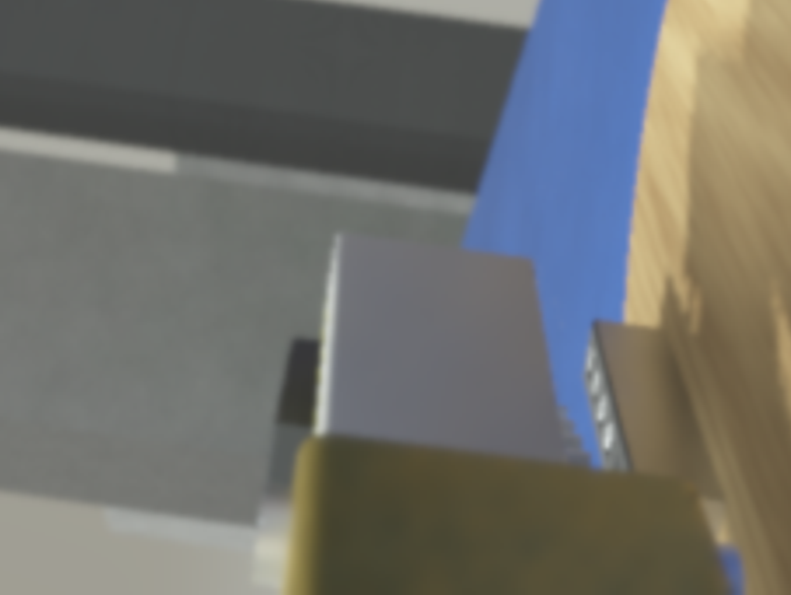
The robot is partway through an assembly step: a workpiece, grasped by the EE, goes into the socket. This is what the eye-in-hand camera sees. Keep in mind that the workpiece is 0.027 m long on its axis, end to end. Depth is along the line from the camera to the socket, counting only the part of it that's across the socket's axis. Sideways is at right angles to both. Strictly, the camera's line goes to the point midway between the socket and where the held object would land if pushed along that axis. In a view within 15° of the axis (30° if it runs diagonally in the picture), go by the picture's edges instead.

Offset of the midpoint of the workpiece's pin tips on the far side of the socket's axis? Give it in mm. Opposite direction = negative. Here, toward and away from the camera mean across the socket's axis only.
-11.5

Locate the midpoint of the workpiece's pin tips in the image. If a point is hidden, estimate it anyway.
(585, 454)

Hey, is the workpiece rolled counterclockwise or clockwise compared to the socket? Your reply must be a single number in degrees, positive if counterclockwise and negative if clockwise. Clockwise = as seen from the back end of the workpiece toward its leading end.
14

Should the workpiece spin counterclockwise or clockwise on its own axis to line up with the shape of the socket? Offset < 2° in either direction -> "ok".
Clockwise

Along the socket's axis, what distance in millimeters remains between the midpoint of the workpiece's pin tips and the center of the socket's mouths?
3.6 mm

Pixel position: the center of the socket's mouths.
(605, 427)

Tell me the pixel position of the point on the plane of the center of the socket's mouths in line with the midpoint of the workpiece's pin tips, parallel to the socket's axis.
(626, 460)

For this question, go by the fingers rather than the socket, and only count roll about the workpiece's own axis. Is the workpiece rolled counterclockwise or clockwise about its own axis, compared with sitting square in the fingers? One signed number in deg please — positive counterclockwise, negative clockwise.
22
